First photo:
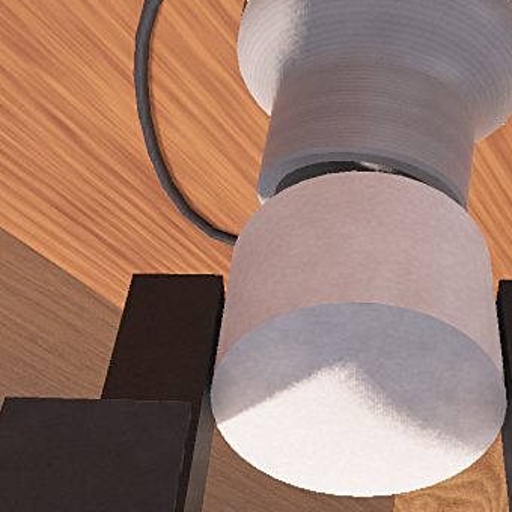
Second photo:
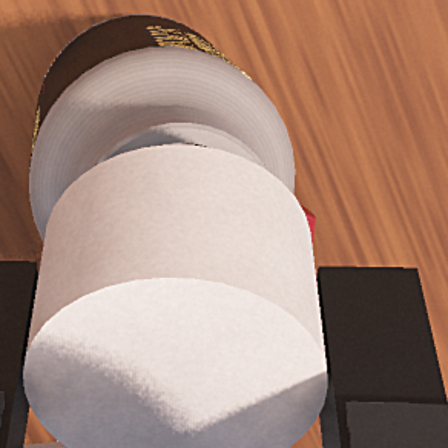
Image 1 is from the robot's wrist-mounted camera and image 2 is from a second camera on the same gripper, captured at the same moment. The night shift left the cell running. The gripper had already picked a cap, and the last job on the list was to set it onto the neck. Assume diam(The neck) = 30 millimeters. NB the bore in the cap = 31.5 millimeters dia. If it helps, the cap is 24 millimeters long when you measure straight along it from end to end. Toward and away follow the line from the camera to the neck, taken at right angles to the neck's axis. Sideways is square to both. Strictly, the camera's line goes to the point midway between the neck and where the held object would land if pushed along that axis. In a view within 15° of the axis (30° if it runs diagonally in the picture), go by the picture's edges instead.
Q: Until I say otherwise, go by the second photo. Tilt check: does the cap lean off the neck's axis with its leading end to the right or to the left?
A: right
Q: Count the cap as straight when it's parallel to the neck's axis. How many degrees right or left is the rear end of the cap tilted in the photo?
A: 13° left.
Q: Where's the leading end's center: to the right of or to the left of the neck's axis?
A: left
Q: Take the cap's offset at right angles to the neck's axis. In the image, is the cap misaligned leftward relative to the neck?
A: Yes
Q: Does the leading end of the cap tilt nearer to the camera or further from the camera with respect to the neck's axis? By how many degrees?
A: nearer, 20°
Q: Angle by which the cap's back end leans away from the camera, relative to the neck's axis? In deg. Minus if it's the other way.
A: 20
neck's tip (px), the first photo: (359, 207)
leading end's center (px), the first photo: (359, 275)
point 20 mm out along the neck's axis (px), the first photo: (339, 337)
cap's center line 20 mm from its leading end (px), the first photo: (356, 382)
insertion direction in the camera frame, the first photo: [0.17, -0.92, 0.36]
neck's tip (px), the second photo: (177, 227)
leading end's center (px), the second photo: (175, 252)
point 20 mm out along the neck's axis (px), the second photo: (194, 273)
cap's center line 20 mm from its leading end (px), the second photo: (173, 362)
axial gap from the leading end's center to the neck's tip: 10.7 mm
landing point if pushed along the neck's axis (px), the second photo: (168, 229)
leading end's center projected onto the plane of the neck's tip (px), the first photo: (369, 207)
